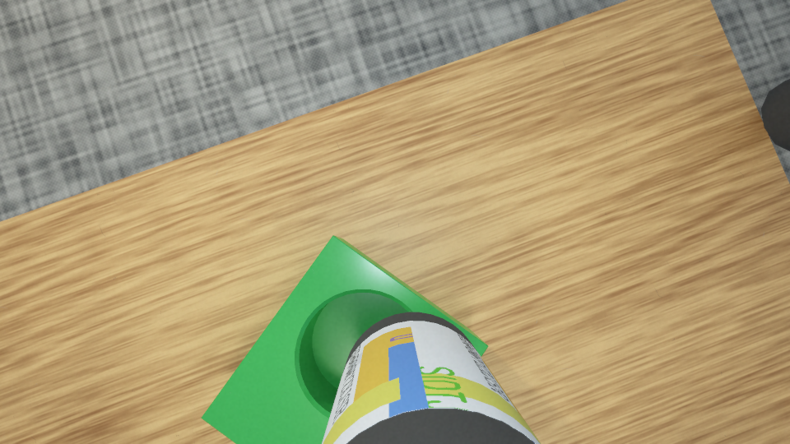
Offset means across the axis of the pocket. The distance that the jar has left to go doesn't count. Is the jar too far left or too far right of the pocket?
right
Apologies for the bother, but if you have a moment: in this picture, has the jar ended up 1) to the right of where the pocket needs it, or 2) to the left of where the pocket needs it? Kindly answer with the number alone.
1
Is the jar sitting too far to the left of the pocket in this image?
No
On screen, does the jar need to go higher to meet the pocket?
Yes
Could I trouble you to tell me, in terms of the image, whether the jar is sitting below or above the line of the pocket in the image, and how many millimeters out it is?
Below, 5.1 mm
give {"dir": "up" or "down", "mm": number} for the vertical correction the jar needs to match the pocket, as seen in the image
{"dir": "up", "mm": 5.1}
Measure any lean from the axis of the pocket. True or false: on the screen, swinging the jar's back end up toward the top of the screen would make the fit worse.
False
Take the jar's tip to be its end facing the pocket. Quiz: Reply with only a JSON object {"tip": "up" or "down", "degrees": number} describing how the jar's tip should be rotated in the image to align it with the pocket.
{"tip": "down", "degrees": 4}
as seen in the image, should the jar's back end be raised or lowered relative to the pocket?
it should be raised.
